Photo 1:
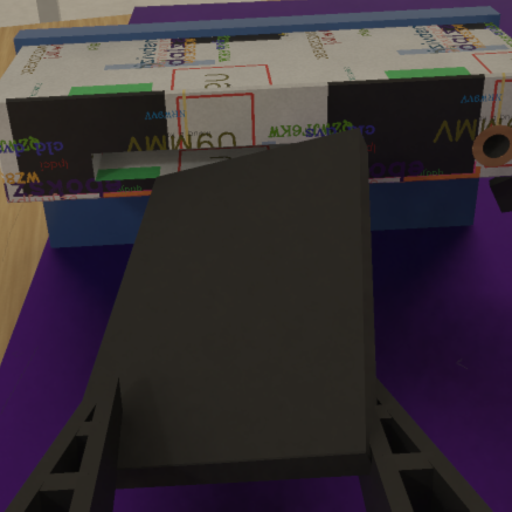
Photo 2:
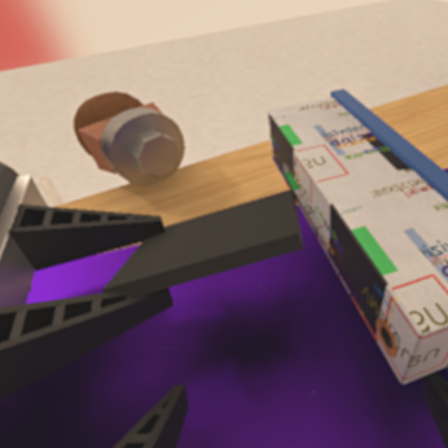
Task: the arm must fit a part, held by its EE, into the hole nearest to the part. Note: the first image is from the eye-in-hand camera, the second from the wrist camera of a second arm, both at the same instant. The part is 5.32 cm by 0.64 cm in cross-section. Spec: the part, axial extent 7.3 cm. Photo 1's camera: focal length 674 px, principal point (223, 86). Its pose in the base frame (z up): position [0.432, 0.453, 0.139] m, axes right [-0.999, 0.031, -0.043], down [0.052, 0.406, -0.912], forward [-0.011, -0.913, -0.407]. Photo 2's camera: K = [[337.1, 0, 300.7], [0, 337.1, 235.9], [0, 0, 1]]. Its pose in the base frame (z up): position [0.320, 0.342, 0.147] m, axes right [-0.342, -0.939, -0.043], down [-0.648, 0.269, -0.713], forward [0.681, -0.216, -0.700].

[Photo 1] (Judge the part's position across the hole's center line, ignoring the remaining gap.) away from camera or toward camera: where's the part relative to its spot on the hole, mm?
toward camera, 2.7 mm

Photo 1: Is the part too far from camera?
No

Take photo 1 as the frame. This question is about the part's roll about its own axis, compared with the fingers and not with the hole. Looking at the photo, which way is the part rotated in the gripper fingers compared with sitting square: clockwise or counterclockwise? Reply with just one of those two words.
counterclockwise

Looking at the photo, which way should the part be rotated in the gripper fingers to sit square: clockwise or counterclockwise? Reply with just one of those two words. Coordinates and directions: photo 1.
clockwise

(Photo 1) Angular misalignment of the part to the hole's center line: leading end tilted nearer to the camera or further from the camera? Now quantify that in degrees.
11° nearer

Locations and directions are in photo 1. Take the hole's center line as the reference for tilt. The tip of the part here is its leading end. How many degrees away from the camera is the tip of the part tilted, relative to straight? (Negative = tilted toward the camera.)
-11°

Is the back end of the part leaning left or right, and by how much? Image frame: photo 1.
Left, 11°

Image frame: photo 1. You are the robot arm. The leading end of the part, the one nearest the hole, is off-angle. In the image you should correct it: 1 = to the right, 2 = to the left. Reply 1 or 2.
2

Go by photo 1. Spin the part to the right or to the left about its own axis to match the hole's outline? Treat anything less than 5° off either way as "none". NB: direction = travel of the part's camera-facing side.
Right

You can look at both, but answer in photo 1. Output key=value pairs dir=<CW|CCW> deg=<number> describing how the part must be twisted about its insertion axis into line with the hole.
dir=CW deg=21

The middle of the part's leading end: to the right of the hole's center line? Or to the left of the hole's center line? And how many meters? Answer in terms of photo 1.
0.0139 m right

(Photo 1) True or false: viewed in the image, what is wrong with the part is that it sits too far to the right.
True
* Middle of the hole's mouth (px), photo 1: (200, 161)
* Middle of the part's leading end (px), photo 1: (257, 162)
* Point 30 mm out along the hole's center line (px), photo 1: (200, 233)
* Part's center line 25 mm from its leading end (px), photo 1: (244, 240)
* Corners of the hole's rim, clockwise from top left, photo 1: (91, 153), (308, 142), (308, 169), (95, 181)
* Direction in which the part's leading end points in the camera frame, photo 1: [0.15, -0.58, 0.80]
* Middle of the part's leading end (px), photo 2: (296, 213)
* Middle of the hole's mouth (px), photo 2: (301, 196)
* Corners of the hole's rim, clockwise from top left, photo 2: (282, 159), (324, 228), (324, 242), (283, 173)
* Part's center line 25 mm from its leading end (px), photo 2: (240, 230)
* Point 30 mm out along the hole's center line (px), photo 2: (237, 213)
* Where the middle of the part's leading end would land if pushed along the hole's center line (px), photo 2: (312, 209)
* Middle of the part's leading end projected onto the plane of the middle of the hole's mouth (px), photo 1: (255, 148)

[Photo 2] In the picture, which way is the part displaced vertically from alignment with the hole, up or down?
Down

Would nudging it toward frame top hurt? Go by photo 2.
No
